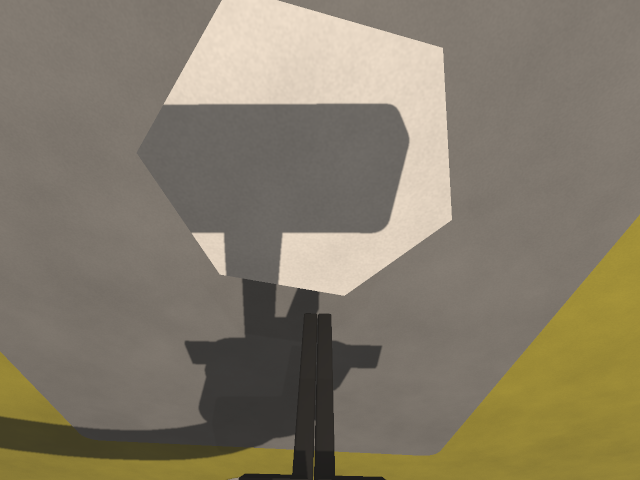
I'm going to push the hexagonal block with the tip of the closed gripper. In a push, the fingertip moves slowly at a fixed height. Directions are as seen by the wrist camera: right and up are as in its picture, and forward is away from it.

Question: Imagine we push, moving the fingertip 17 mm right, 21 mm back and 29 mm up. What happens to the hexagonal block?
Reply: It slides, and turns counterclockwise by about 20° (seen from above).

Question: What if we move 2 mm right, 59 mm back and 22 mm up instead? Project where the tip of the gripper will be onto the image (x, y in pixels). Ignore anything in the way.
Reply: (323, 299)
